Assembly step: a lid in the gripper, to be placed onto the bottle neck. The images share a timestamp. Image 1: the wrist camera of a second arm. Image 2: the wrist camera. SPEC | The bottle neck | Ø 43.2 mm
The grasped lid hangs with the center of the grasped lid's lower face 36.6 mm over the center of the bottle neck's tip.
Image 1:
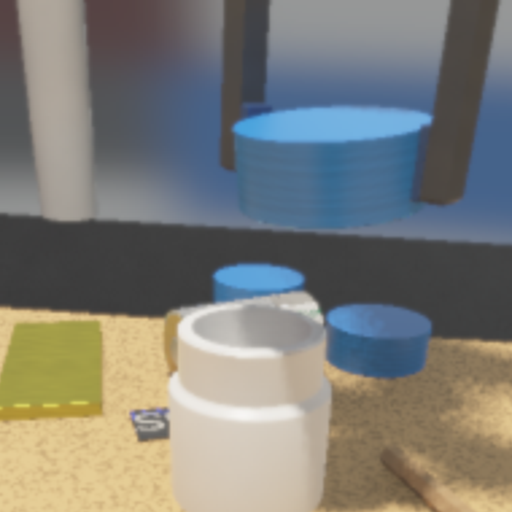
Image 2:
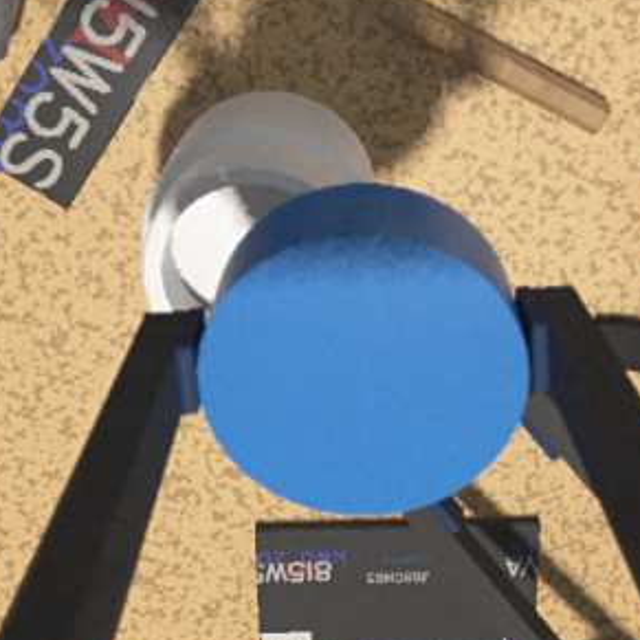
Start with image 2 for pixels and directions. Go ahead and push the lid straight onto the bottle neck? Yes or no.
No. Swing the lid's tail end 6° nearer to the camera, pivoting on its leading end. Move the lid 20 mm to the left and 8 mm further from the camera. Then slide it straight on.
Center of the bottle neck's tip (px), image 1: [252, 327]
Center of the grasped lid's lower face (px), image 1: [332, 202]
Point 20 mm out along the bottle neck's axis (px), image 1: [254, 257]
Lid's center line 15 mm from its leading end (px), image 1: [332, 137]
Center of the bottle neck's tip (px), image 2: [253, 272]
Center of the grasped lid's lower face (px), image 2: [364, 320]
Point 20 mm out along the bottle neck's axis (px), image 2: [244, 313]
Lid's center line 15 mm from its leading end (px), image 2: [363, 370]
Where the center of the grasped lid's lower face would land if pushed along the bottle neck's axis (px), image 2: [360, 244]
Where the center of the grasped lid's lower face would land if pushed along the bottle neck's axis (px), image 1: [320, 339]
